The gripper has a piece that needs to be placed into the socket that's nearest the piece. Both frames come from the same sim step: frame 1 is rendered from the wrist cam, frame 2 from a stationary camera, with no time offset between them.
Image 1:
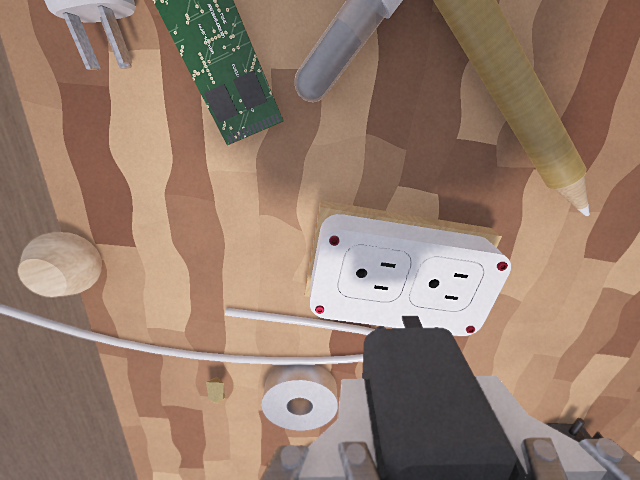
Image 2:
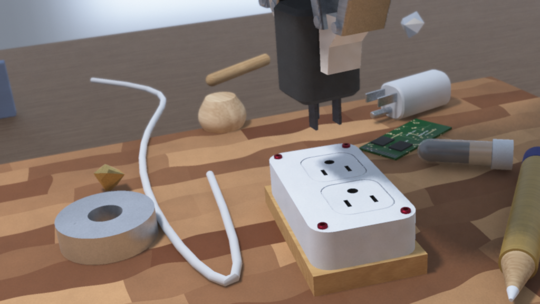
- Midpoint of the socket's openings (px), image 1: (373, 275)
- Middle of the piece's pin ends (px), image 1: (395, 329)
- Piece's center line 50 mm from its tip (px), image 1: (435, 460)
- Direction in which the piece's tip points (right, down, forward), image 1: [-0.01, -0.46, 0.89]
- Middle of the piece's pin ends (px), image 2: (320, 122)
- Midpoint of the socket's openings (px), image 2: (332, 166)
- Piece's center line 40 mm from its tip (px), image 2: (316, 41)
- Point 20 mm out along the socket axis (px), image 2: (331, 130)
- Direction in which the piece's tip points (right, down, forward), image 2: [0.07, 0.92, 0.40]
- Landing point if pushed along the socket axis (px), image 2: (322, 173)
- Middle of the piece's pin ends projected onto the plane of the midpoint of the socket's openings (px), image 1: (382, 289)
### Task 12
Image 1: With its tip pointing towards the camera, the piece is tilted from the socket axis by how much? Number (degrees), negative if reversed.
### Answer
0
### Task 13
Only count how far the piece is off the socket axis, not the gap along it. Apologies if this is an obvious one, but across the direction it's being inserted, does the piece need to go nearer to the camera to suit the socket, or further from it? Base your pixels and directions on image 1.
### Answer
nearer
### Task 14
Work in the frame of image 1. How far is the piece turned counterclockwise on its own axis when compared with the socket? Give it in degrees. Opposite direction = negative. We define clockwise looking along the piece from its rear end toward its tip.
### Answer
+11
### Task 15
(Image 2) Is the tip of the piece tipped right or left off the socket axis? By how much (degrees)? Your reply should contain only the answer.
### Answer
0°
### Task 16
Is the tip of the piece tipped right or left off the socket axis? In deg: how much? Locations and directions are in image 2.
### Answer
0°
